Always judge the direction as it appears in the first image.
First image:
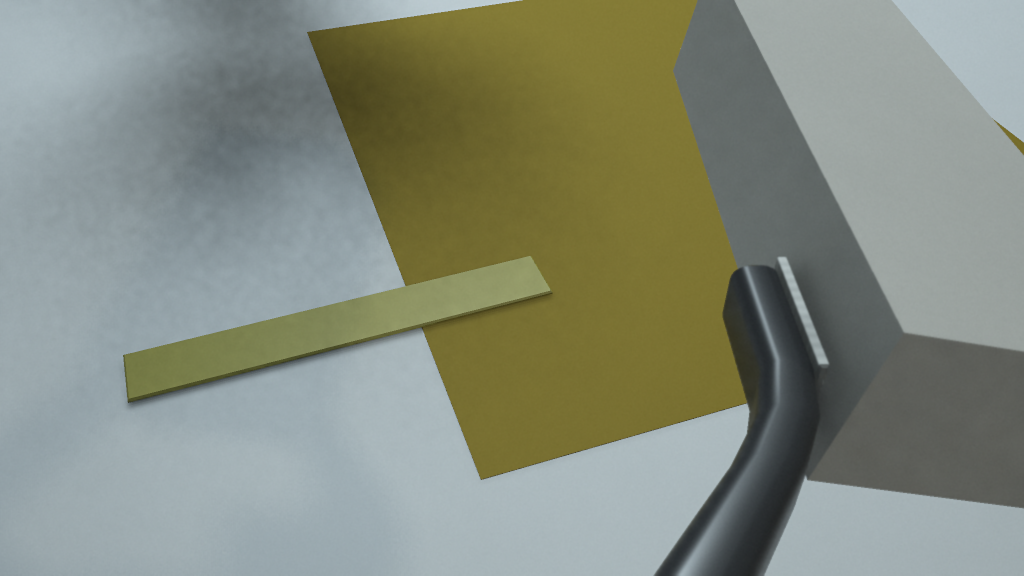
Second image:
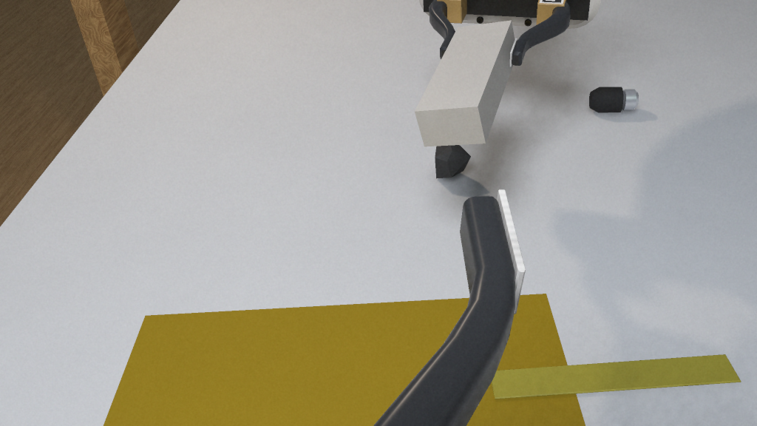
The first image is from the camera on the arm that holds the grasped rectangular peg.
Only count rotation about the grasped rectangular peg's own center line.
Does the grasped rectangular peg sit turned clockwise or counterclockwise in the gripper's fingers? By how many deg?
11° clockwise

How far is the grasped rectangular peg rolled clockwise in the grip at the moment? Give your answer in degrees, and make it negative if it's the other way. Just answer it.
11
